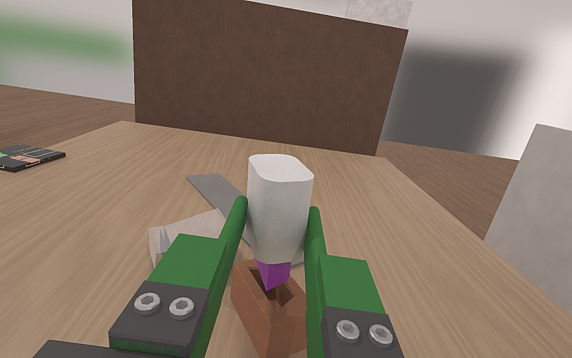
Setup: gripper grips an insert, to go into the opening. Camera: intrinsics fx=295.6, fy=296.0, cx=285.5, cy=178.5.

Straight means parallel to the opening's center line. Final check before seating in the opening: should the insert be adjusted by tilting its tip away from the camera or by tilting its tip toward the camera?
It should be adjusted by tilting its tip 2° toward the camera.

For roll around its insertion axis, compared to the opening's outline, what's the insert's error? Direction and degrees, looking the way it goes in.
Clockwise 11°

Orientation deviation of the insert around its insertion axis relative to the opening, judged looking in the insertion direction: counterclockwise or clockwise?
clockwise

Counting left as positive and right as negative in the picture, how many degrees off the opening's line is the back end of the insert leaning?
3°

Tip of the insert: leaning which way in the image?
Right

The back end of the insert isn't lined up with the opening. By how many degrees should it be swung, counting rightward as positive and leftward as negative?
+3°

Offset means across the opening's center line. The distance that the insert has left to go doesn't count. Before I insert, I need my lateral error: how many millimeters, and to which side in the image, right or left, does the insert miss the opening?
3 mm, left

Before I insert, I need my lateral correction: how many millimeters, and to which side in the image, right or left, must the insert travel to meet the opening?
3 mm, right
